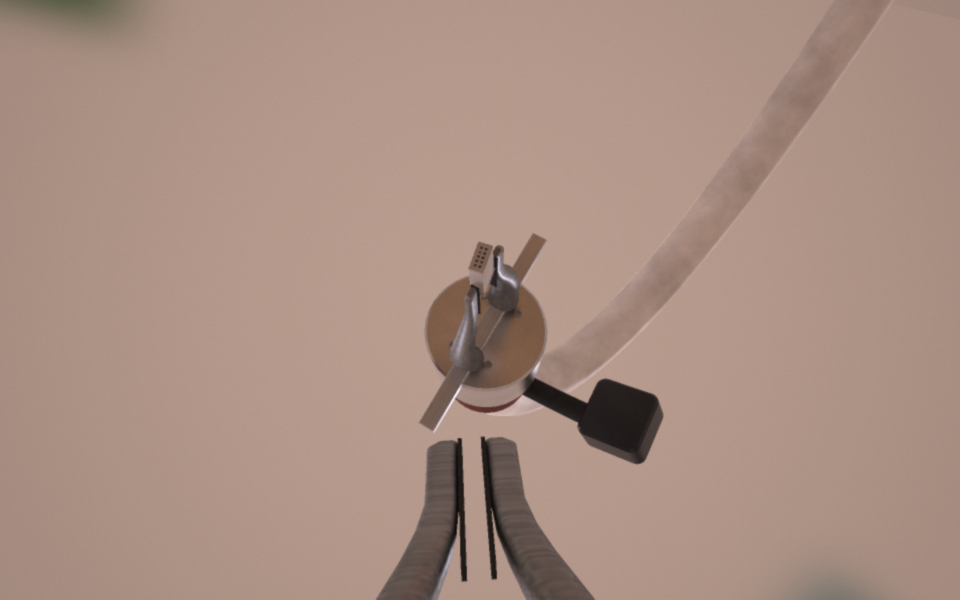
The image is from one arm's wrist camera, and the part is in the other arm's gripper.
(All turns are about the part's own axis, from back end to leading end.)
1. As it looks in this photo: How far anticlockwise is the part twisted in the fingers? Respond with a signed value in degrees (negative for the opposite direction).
11
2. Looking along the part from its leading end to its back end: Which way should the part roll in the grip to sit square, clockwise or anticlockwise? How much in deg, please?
clockwise, 11 deg
